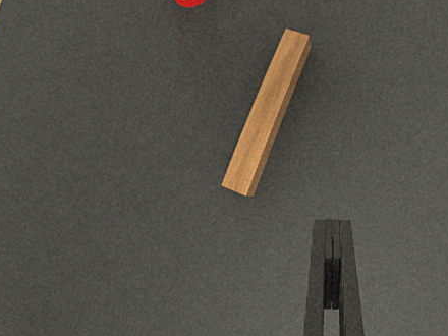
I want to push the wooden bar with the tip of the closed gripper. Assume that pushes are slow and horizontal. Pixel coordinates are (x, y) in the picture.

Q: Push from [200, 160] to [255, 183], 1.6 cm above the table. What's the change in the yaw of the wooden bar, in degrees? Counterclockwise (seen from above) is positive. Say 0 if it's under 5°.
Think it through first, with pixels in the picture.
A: In the picture, it goes mostly right.
The center of mass is at [268, 111].
The push's line passes below the center of mass.
Pushing right, below the center of mass, turns it counterclockwise.
Answer: 18
